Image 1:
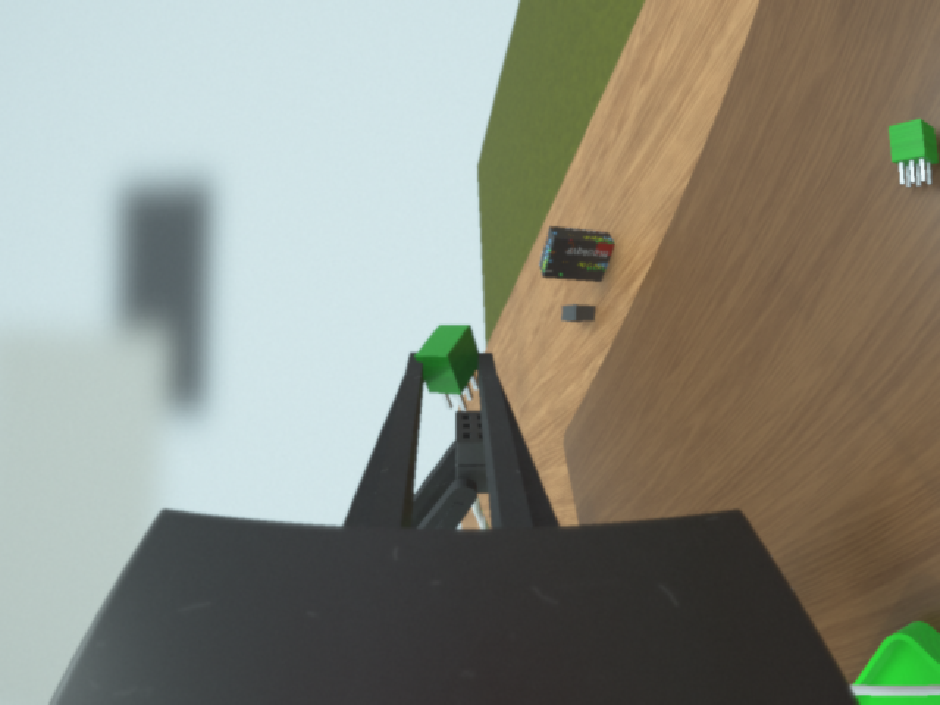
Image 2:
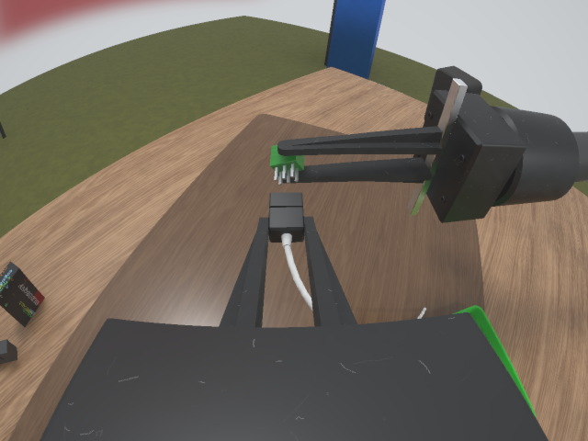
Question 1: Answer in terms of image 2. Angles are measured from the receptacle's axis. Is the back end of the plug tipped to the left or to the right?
right
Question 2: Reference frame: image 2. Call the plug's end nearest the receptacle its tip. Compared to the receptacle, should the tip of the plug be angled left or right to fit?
Right.
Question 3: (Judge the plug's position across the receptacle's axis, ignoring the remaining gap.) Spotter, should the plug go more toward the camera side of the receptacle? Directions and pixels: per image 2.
No
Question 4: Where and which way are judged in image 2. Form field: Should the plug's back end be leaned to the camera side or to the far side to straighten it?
The back end should be leaned 17° to the far side.
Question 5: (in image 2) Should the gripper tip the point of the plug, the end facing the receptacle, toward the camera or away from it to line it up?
Toward the camera
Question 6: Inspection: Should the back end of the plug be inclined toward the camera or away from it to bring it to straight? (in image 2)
The back end should be inclined 17° away from the camera.
